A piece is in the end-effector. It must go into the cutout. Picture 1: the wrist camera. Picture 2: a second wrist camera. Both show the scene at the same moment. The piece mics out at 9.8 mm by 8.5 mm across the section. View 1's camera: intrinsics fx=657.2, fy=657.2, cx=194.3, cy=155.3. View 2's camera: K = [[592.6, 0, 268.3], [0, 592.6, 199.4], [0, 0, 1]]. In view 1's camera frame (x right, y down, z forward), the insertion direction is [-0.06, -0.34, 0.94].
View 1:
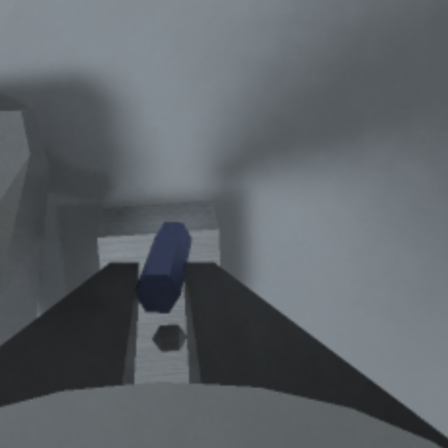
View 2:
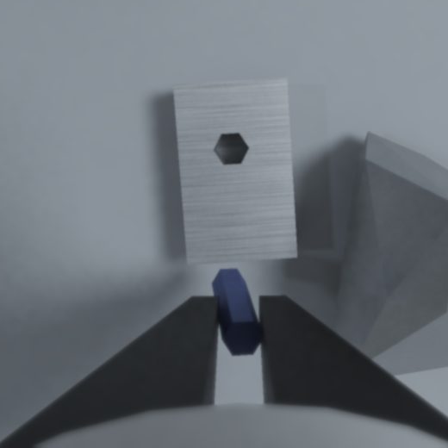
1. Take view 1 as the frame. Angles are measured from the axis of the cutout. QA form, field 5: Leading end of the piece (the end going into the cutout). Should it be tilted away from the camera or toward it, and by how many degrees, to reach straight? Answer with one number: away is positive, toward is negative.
-8°
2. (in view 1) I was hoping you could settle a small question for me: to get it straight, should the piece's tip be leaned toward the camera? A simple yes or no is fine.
Yes
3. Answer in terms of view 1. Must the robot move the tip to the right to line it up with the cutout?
no
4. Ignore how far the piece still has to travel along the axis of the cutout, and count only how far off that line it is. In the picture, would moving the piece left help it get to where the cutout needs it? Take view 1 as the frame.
Yes
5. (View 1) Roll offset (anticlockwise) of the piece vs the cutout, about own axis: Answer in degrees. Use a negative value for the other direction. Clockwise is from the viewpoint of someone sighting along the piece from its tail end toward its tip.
-4
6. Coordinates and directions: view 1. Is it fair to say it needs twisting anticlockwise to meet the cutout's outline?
Yes
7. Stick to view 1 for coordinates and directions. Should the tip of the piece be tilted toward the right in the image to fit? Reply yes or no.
no
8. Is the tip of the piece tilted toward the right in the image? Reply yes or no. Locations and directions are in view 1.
yes
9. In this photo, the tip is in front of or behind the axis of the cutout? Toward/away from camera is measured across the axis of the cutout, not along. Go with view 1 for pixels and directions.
in front
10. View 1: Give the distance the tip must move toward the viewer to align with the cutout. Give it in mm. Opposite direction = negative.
-38
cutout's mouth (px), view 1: (169, 338)
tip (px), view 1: (173, 237)
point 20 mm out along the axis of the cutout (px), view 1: (171, 383)
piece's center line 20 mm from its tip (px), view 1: (165, 266)
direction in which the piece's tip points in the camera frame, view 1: [0.06, -0.21, 0.98]
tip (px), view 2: (228, 282)
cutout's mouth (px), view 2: (231, 149)
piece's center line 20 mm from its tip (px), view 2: (236, 311)
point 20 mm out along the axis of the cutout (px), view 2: (229, 150)
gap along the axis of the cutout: 11 mm
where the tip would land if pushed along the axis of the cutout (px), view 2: (229, 273)
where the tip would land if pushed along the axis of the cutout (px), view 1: (172, 220)
